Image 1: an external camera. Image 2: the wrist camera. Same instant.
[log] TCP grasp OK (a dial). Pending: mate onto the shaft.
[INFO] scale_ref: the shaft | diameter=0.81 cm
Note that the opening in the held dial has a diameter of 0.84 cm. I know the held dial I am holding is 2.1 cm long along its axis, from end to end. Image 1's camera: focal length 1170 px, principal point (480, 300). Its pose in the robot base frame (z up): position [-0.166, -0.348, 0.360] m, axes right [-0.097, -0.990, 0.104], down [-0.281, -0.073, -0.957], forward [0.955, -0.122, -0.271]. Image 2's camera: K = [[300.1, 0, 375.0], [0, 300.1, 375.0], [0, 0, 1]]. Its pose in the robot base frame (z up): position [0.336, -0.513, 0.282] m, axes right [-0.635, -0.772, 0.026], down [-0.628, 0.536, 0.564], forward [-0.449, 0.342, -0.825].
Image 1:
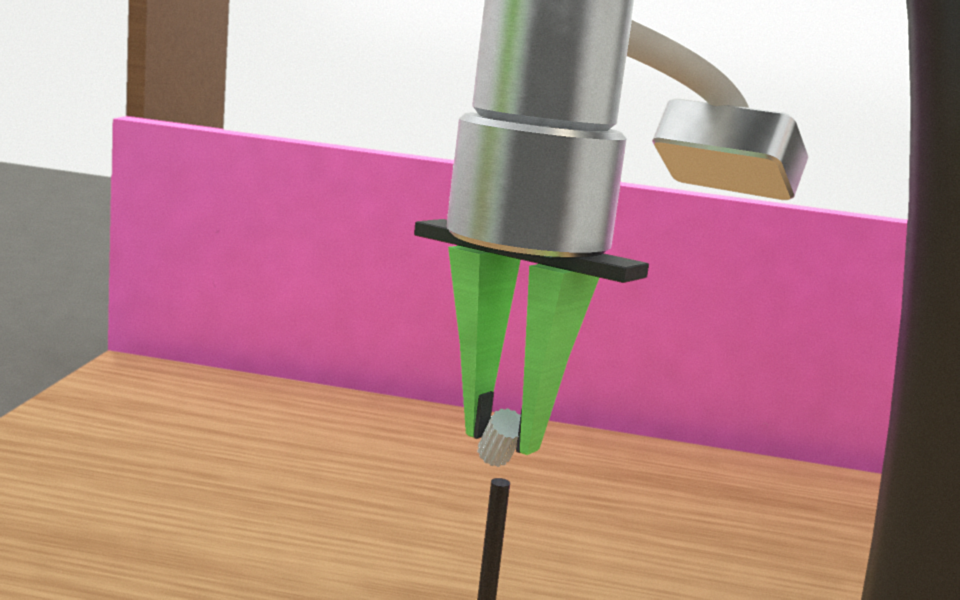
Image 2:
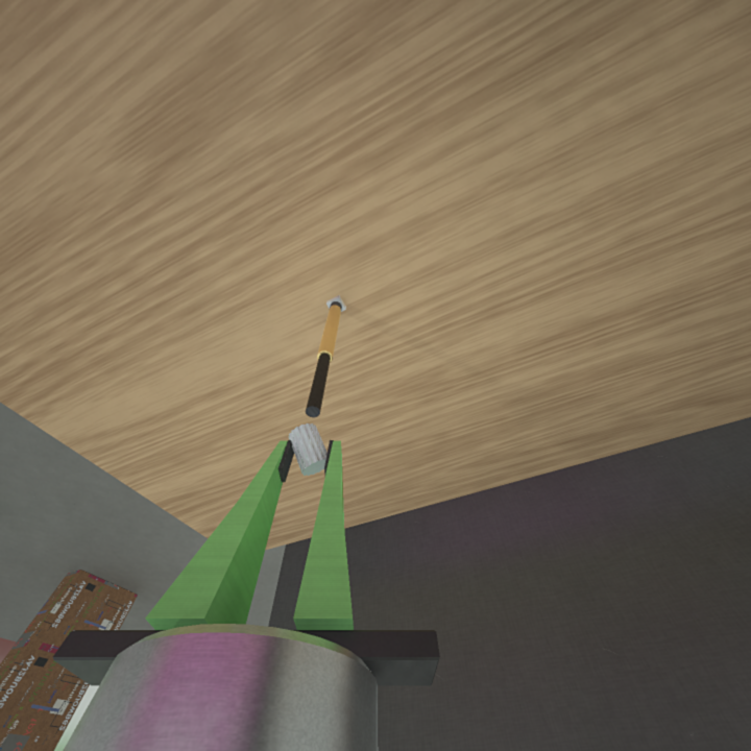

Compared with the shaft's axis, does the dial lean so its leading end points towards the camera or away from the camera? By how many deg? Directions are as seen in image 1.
away, 30°
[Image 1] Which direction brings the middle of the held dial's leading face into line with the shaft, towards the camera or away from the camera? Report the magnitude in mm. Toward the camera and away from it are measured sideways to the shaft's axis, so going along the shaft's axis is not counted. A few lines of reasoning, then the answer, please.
Image 1: leading end at (494, 452), shaft at (500, 482)
Image 2: leading end at (302, 431), shaft at (312, 412)
Let g be the gap along the axis, d the offset away from image 1's camera, and s the offset to the right in image 1
s ≈ -4.1 mm
In image 1 it looks 11.7 mm out along the axis: 0.91 g + 0.41 d = 11.7
In image 2 it looks 10.7 mm out along the axis: 0.67 g - 0.51 d - 0.53 s = 10.7
Solving: g = 12.8 mm, d = 0.1 mm
Answer: towards, 0.1 mm
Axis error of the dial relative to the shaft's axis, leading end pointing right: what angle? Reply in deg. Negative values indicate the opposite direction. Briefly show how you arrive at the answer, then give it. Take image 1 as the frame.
Leading end at (494, 452)
20 mm back along its center line: (508, 423)
If it were straight, that would be at (499, 406)
The difference has a component of 10.8 px right
At about 2.5 px/mm, that's 10.8 / 2.5 = 4.3 mm
Its back end leans asin(4.3 / 20) = 12° that way, so its leading end points left
Answer: -12
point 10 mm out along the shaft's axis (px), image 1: (503, 459)
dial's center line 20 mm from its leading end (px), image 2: (316, 466)
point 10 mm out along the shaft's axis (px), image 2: (309, 425)
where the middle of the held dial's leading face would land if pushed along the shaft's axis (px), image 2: (306, 414)
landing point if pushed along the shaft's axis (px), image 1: (490, 480)
